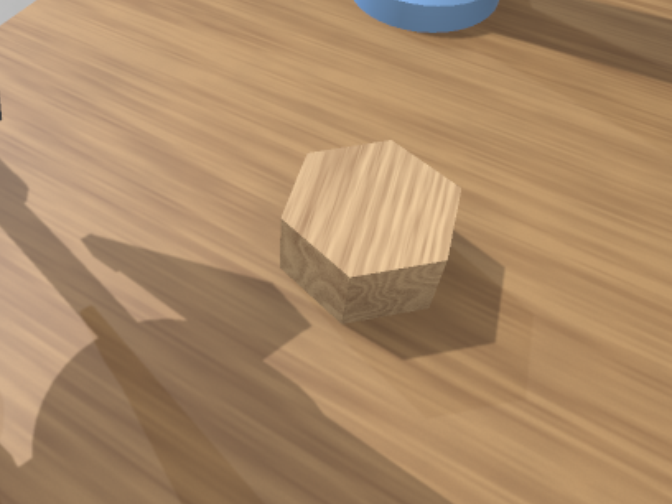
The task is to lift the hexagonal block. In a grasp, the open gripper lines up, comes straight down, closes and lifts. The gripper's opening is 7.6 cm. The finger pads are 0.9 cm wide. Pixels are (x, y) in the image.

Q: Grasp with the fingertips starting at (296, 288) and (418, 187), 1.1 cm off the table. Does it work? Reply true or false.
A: true
